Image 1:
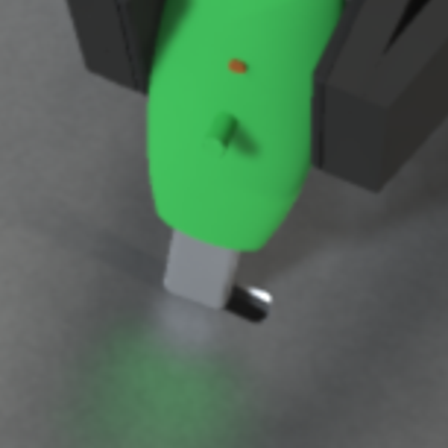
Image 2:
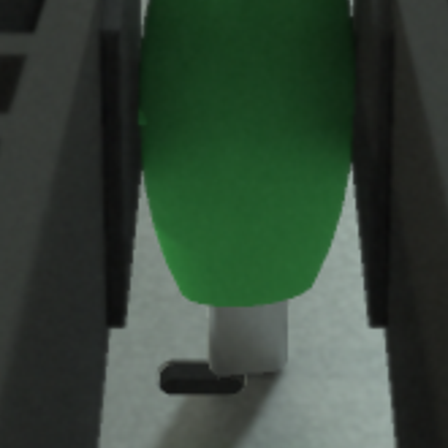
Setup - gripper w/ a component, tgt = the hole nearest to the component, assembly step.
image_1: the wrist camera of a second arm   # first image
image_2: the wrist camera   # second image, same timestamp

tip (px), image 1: [196, 290]
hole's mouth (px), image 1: [236, 298]
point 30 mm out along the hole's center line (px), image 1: [296, 57]
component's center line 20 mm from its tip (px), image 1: [231, 125]
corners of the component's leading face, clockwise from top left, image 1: [169, 269], [231, 292], [222, 312], [160, 289]
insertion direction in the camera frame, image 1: [-0.01, 0.61, 0.80]
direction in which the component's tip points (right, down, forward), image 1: [-0.03, 0.66, 0.75]
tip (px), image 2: [247, 360]
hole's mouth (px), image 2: [201, 377]
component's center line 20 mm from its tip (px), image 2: [247, 168]
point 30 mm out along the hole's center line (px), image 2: [185, 49]
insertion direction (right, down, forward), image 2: [0.02, 0.76, 0.65]
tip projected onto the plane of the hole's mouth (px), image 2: [247, 363]
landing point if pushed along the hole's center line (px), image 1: [195, 292]
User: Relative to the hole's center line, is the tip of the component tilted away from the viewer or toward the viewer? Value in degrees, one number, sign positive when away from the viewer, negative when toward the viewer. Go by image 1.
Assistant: -4
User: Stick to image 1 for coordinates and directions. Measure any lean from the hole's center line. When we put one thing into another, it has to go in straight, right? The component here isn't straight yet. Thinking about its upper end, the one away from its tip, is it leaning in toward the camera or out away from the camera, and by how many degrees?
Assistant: Out away from the camera, 4 degrees.
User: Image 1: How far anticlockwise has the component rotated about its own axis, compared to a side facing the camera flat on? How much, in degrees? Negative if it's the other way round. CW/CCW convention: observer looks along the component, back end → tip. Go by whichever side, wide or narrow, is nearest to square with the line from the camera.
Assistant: -10
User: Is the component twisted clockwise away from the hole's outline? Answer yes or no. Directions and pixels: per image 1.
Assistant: No
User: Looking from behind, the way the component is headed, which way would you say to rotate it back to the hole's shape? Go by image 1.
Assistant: Clockwise.
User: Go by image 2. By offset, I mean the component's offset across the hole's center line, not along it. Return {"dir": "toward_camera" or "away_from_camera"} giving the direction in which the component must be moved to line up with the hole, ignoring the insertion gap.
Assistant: {"dir": "toward_camera"}
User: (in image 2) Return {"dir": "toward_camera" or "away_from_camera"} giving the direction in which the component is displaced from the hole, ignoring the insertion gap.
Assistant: {"dir": "away_from_camera"}
